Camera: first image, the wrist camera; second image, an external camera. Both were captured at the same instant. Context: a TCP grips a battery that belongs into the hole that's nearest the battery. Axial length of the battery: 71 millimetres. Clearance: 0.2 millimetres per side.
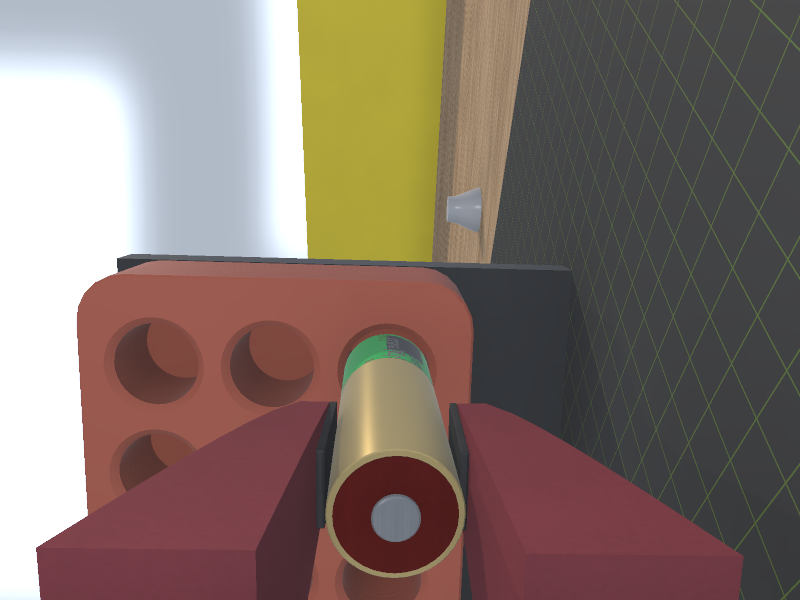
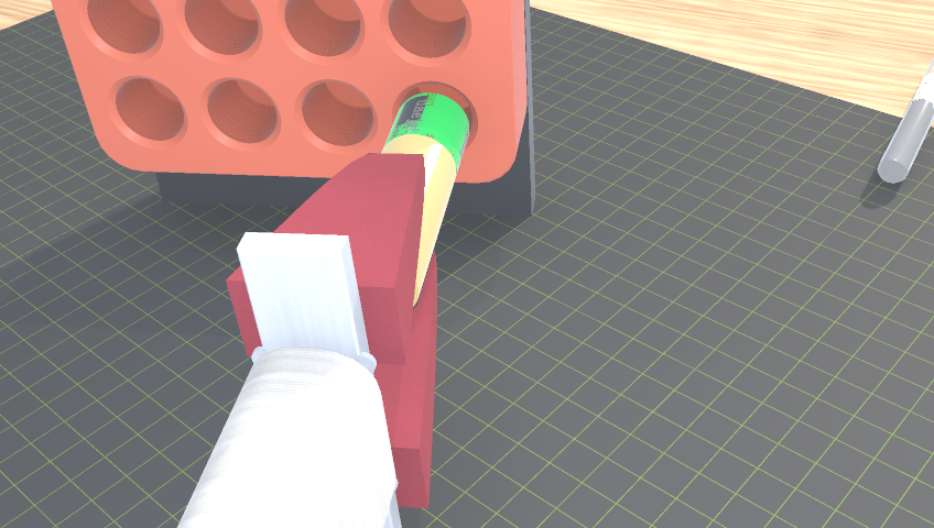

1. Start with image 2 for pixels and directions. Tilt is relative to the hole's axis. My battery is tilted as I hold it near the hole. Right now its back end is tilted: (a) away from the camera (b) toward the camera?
a
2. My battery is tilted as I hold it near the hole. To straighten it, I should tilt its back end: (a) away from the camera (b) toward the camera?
b
